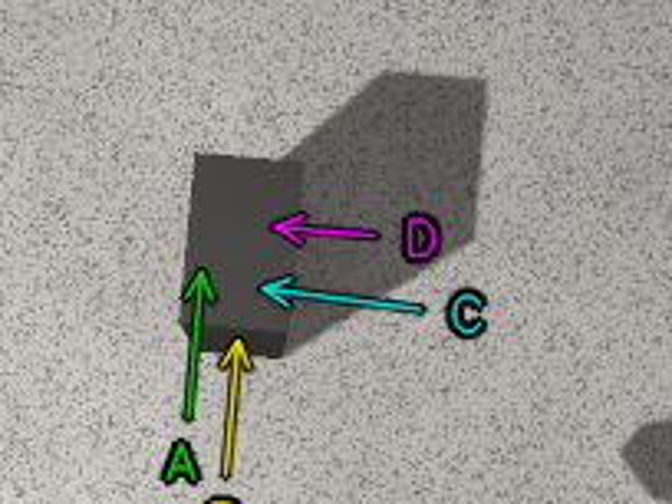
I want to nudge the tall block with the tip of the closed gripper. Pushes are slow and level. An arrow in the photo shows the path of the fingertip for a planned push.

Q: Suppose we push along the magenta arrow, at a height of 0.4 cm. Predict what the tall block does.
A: It slides, and turns counterclockwise by about 20° (seen from above).
